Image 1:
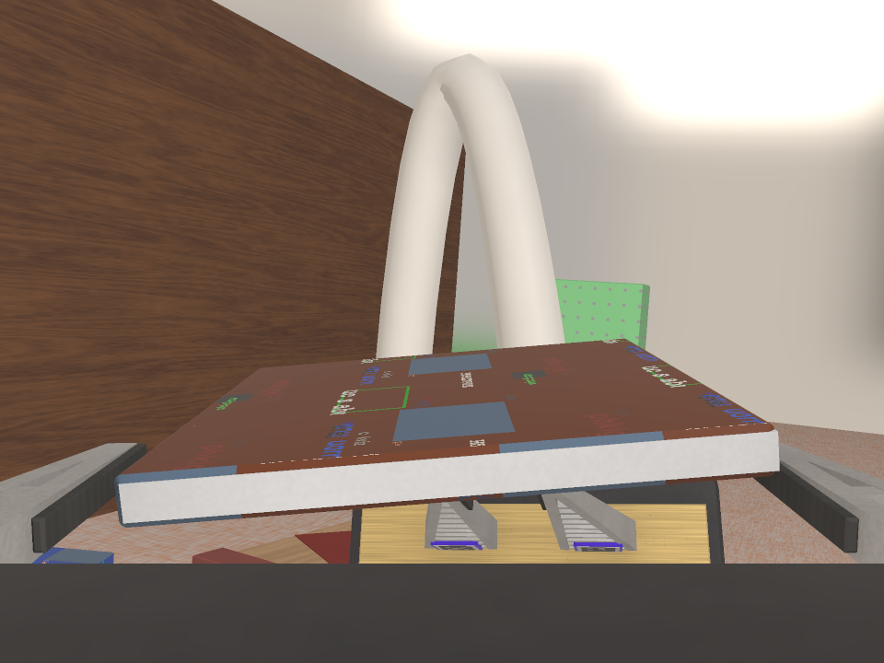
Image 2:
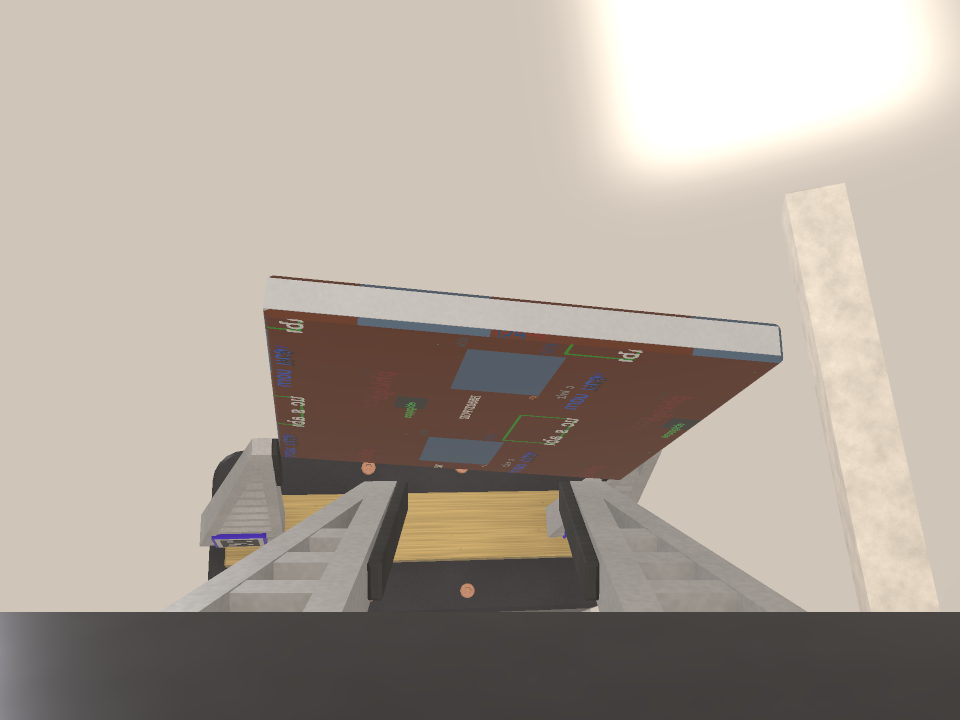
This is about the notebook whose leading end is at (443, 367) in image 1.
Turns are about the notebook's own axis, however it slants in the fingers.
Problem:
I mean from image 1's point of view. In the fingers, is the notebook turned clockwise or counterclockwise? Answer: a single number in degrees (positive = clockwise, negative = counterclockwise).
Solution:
-5
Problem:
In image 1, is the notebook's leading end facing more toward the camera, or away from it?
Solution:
Away
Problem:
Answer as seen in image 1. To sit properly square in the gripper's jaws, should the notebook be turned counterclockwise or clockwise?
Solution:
Clockwise
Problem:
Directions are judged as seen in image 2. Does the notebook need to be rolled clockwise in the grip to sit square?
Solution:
No
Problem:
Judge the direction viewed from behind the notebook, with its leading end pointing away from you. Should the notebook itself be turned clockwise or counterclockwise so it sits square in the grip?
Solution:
Clockwise
